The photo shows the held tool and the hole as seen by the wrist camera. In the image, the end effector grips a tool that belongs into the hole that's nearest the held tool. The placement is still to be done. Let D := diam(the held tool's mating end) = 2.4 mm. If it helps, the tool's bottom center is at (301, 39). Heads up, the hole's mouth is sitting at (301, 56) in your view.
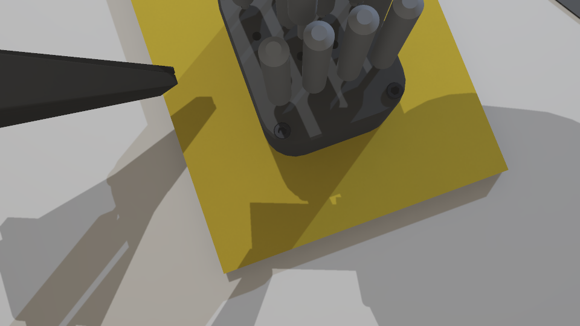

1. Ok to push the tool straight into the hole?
Yes. It's lined up and straight, so push it straight in.
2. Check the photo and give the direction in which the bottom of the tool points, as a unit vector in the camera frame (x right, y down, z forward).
[0.01, 0.13, 0.99]
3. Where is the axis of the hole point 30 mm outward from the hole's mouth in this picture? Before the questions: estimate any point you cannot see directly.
(301, 20)
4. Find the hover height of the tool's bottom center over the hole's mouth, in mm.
15
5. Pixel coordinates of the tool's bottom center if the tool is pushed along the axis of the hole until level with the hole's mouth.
(301, 55)
